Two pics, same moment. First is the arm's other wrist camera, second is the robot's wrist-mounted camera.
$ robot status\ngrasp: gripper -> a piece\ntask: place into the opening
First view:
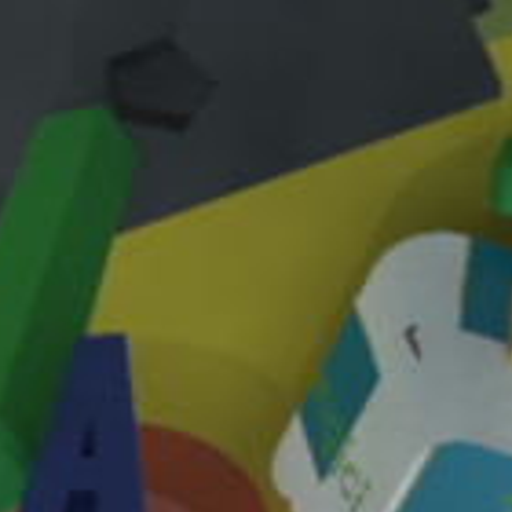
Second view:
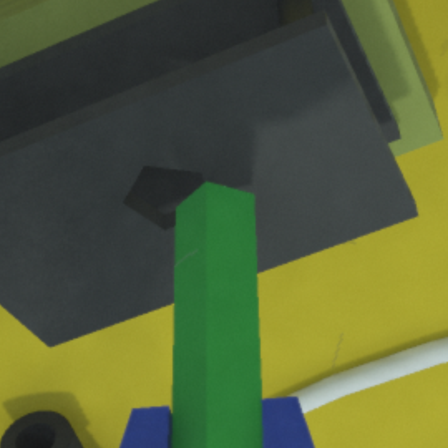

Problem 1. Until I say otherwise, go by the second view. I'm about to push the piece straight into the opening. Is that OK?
No. Tilt the piece's rear end 5° towards the camera, pivoting on its leading end. Twist it 11° counterclockwise, as seen from its rear end. Move the piece 6.8 mm left and 4.2 mm away from the camera. Then push it straight in.
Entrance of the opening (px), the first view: [158, 87]
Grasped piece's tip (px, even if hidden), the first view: [85, 145]
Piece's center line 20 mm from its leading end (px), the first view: [46, 256]
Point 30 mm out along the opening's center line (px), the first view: [107, 273]
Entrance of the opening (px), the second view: [169, 197]
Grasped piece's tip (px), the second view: [218, 205]
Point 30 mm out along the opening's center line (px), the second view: [166, 362]
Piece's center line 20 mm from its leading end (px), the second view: [220, 324]
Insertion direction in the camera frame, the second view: [-0.14, -0.78, 0.62]
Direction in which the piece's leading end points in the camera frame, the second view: [-0.11, -0.83, 0.54]
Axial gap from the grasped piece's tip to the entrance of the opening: 5.9 mm
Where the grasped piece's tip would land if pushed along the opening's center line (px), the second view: [217, 176]
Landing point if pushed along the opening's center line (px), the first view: [96, 113]
